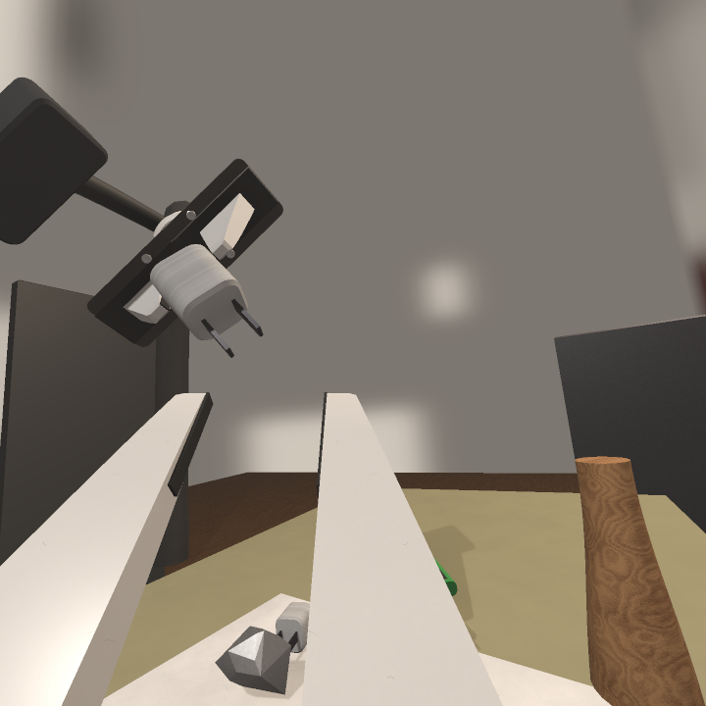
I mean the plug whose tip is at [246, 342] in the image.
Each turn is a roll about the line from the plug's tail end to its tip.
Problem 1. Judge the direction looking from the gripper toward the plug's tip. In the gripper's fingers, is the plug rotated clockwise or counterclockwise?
counterclockwise
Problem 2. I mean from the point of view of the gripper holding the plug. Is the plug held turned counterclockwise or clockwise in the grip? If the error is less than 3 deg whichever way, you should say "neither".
counterclockwise
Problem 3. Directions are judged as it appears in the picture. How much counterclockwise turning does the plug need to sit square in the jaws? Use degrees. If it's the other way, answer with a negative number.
+18
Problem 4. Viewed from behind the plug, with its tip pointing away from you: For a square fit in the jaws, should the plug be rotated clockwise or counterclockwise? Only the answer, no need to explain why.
clockwise
